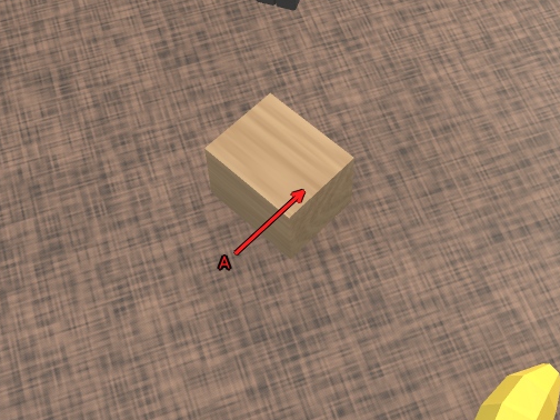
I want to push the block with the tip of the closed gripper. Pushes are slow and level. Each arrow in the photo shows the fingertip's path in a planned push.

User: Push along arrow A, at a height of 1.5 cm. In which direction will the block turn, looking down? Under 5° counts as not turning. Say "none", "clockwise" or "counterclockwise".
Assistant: counterclockwise
